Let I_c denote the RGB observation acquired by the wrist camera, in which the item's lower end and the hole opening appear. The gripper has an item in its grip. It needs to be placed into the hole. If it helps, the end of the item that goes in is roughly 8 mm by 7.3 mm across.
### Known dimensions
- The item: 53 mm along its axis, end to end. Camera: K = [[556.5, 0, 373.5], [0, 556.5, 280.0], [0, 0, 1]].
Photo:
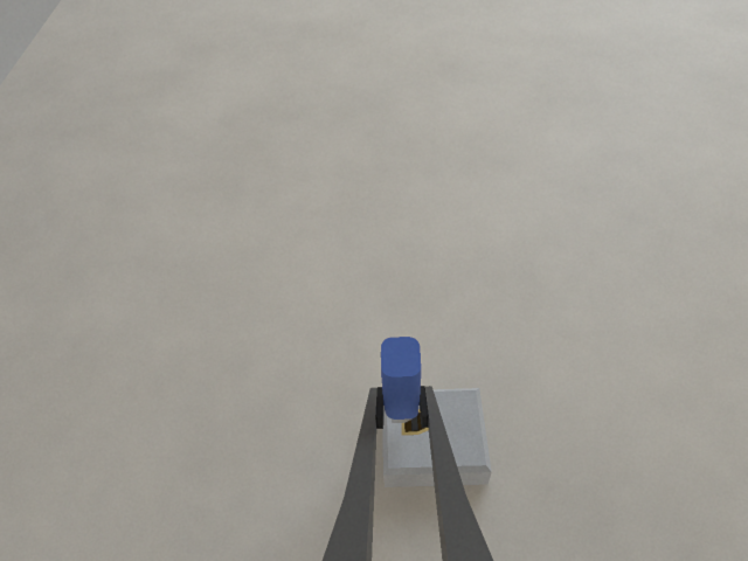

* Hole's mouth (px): (414,421)
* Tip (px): (401,412)
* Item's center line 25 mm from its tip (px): (401,389)
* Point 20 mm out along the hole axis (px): (414,396)
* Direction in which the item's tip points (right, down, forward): [0.05, 0.50, 0.86]
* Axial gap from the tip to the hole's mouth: 8.0 mm
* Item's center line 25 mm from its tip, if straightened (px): (400,378)
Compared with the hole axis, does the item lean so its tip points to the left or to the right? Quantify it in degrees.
1 degree left
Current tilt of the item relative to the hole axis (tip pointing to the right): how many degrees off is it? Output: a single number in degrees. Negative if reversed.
-1
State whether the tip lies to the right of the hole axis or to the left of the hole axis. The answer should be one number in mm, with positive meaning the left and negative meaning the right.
4.8
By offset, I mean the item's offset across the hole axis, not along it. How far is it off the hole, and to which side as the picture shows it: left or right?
4.8 mm to the left
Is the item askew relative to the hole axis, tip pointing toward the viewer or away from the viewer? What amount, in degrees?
9 degrees away
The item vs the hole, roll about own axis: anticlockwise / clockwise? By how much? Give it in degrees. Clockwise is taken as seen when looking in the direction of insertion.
1 degree clockwise
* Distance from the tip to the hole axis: 4.8 mm
